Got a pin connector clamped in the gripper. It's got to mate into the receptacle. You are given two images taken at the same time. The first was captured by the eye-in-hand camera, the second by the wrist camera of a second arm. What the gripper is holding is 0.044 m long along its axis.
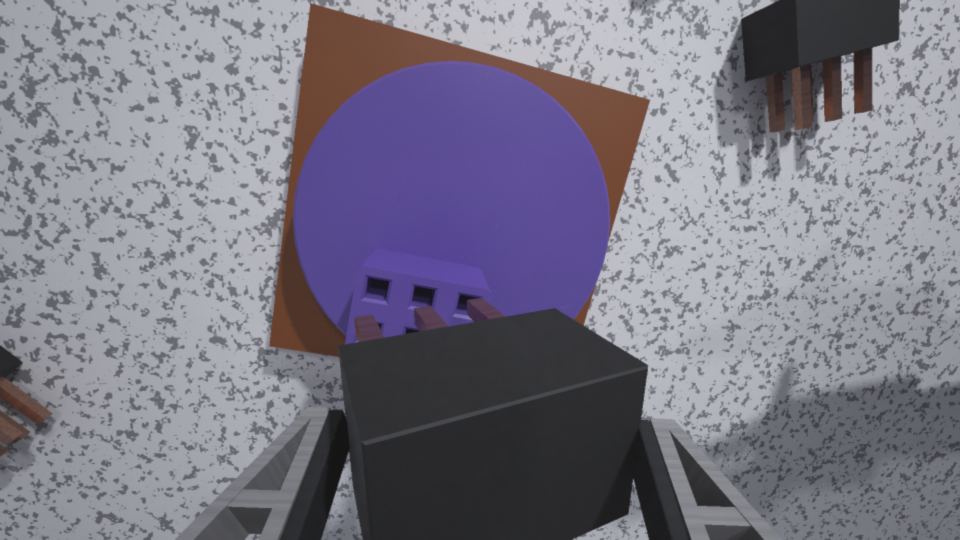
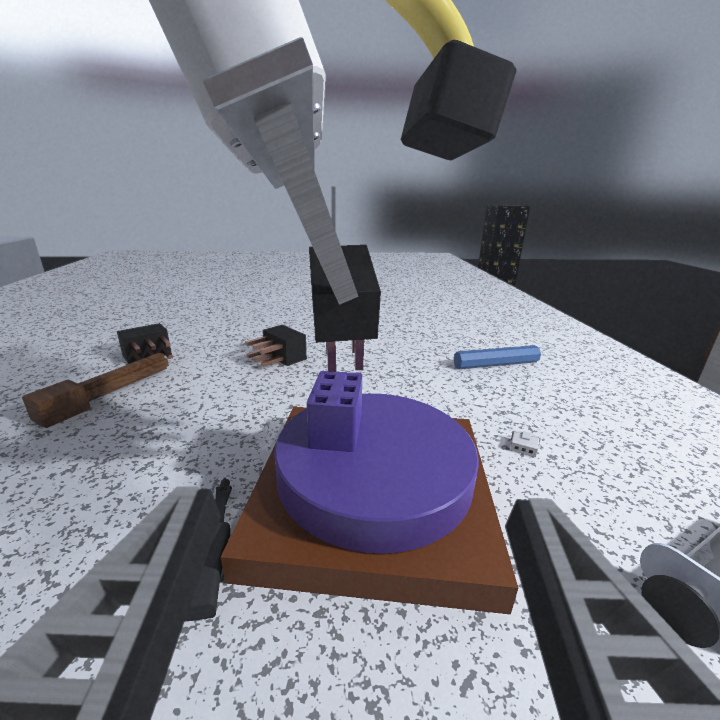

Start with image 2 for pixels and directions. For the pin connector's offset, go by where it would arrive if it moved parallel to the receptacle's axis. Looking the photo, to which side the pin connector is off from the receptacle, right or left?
Right
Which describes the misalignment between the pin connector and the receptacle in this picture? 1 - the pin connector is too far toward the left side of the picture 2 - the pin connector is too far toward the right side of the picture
2
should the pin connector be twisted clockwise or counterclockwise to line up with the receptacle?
clockwise
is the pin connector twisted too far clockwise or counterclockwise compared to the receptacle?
counterclockwise
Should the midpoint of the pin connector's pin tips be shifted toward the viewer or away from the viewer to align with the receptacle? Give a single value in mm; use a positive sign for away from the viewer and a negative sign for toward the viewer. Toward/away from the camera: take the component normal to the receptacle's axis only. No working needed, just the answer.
1.8
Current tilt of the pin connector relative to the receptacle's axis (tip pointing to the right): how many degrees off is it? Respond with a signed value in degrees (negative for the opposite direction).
1
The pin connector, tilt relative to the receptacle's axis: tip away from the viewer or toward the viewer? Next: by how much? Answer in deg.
18° away
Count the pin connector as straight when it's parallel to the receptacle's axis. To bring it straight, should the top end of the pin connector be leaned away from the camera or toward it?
Lean it 18 degrees away from the camera.
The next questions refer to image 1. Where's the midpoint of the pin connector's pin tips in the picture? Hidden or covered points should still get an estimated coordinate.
[423, 340]
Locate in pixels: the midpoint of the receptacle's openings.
[418, 319]
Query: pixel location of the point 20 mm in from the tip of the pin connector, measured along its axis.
[455, 387]
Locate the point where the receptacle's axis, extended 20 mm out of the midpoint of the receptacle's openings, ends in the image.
[414, 352]
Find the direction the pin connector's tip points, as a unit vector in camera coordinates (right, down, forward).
[-0.41, -0.26, 0.87]
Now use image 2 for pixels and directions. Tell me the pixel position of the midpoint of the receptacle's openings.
[336, 387]
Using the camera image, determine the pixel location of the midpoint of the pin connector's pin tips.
[342, 351]
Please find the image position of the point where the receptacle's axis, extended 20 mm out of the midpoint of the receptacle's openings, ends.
[336, 350]
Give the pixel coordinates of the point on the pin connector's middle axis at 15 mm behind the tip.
[342, 325]
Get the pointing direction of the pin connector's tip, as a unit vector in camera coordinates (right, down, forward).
[-0.02, 0.74, 0.68]
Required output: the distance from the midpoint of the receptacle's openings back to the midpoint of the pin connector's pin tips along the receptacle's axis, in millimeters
20.4
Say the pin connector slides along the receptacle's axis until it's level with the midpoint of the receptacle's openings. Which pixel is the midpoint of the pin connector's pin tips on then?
[342, 389]
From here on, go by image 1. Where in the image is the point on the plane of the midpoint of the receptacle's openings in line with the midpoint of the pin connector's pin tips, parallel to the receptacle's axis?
[425, 309]
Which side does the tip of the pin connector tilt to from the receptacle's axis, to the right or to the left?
left
